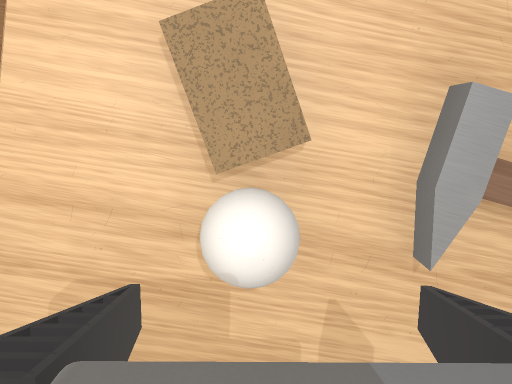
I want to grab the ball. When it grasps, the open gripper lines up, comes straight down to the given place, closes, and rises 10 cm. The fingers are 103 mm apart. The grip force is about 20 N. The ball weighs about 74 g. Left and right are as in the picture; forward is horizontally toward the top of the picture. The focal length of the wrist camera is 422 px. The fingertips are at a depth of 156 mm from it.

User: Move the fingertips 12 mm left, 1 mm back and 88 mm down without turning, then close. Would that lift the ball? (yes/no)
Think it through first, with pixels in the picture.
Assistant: Open fingertips: [160, 242] and [339, 243]
Their height above the table: 51 mm
Way in: clear.
The fingers overlap it by 11 mm from their tips.
They meet a corner or a slope.
That's too steep for friction to hold.
Answer: no
